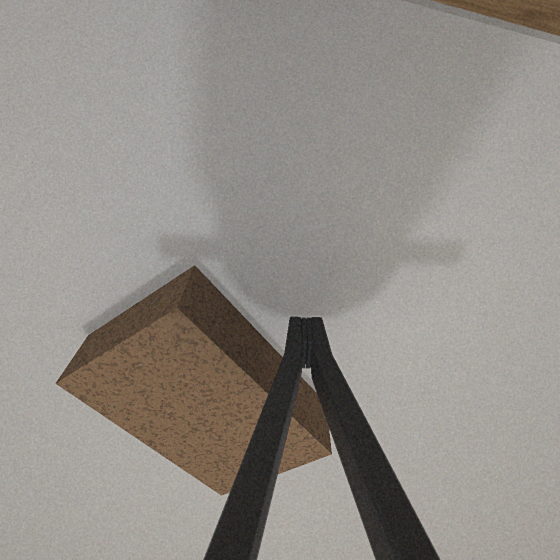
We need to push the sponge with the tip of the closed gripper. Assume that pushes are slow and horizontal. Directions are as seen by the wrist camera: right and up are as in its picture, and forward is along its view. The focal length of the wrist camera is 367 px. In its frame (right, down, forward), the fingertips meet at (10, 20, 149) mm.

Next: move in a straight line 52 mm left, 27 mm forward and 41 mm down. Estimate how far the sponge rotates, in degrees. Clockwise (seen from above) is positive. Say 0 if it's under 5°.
0
